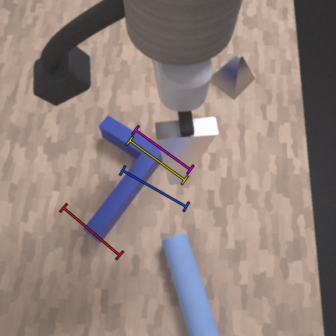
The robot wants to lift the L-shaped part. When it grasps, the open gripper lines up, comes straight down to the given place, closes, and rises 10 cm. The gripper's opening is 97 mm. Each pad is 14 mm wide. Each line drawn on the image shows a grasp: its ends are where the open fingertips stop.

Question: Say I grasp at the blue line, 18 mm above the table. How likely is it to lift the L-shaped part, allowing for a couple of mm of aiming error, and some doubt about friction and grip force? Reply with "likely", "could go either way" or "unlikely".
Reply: likely
